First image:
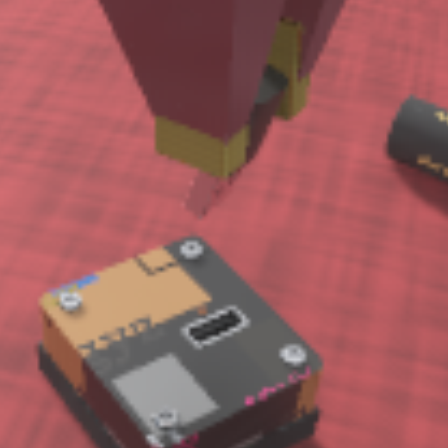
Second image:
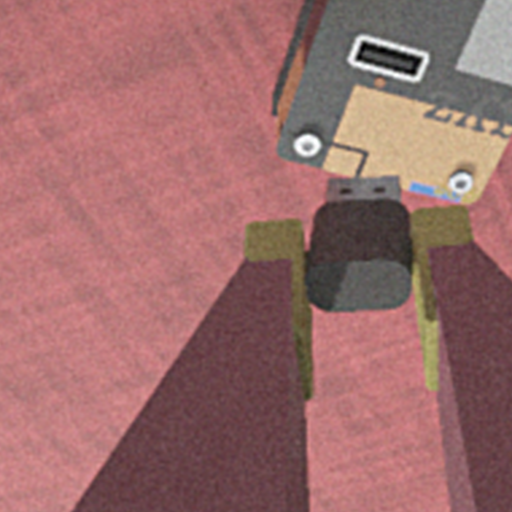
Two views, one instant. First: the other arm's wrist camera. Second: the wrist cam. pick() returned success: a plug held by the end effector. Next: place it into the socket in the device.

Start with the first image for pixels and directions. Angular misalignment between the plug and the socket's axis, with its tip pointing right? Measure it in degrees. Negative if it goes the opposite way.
-13.5

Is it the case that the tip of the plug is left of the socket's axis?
yes

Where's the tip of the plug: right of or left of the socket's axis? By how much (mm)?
left, 4 mm

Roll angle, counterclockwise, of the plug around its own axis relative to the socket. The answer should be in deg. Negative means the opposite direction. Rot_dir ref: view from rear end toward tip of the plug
22.4

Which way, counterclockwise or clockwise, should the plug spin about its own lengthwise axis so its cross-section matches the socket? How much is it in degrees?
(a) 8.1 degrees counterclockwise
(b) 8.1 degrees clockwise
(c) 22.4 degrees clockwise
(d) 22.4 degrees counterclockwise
c

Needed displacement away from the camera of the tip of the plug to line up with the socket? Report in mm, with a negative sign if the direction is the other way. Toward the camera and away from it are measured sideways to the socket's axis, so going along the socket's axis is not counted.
-10

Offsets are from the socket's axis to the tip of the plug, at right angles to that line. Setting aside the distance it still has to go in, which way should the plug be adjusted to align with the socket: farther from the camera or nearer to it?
Nearer
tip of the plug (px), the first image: (207, 200)
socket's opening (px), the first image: (215, 326)
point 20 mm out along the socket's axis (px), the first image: (223, 257)
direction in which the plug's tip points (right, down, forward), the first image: [-0.29, 0.54, 0.79]
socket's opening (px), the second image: (389, 58)
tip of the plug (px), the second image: (364, 188)
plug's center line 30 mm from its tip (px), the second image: (358, 282)
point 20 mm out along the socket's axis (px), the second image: (398, 120)
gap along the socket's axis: 26 mm
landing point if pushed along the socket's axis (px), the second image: (356, 100)
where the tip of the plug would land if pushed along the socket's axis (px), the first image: (198, 293)

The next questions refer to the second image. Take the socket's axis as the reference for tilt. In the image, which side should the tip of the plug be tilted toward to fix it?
Left

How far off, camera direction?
8 mm too far from the camera.
